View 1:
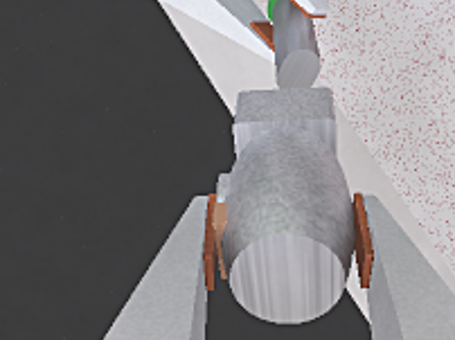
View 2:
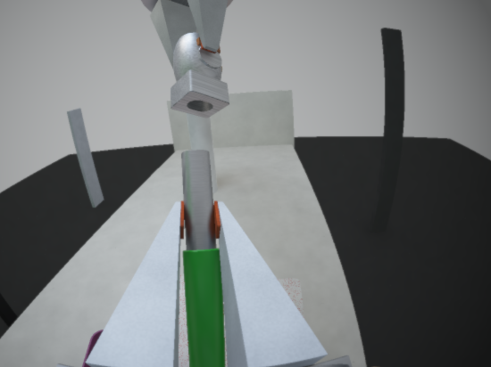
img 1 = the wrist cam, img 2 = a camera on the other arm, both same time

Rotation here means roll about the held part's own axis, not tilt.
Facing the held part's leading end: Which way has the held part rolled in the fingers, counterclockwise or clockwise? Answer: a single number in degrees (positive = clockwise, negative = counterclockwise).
4.4
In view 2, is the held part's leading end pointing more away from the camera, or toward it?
toward
